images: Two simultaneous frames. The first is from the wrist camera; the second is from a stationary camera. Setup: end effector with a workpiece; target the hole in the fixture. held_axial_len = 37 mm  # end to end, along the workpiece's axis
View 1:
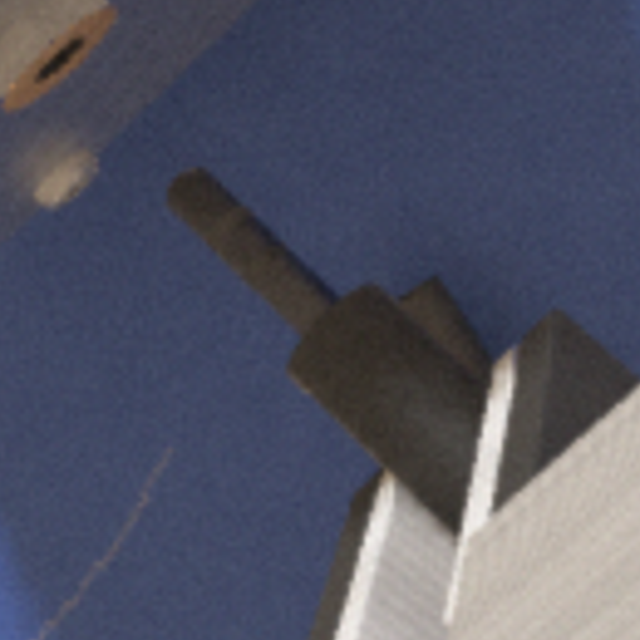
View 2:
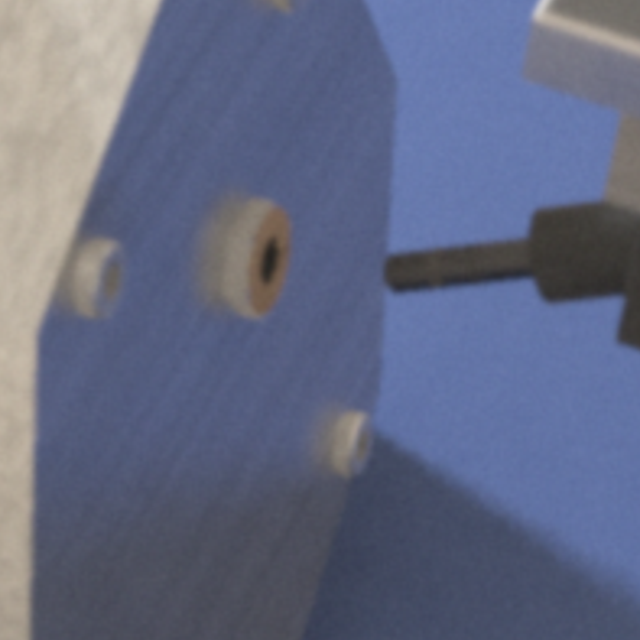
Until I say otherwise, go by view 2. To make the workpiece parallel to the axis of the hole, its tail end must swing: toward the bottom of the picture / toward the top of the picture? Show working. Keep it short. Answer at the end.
Leading end at (388, 274)
20 mm back along its center line: (613, 248)
If it were straight, that would be at (614, 314)
The difference has a component of 64.7 px toward the top of the picture
At about 12.12 px/mm, that's 64.7 / 12.12 = 5.3 mm
Its tail end leans asin(5.3 / 20) = 15° that way, so its leading end points toward the bottom of the picture
Answer: Down
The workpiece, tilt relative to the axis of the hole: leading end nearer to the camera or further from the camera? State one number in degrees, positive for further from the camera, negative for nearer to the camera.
4
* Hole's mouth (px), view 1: (59, 58)
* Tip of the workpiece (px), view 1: (181, 183)
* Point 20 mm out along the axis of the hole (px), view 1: (286, 283)
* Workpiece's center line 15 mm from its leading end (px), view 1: (345, 340)
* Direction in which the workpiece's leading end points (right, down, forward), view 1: [-0.73, -0.68, 0.12]
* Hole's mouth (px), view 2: (269, 261)
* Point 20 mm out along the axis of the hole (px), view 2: (490, 299)
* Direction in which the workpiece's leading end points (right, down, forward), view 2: [-0.94, 0.12, 0.33]
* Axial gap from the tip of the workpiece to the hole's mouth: 10.8 mm
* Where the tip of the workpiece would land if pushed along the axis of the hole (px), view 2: (269, 253)
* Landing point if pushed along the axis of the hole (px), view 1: (56, 58)
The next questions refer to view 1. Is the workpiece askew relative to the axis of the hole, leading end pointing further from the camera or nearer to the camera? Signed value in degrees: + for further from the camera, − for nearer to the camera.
16
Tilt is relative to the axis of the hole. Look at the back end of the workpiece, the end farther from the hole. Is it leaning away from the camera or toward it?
Toward it
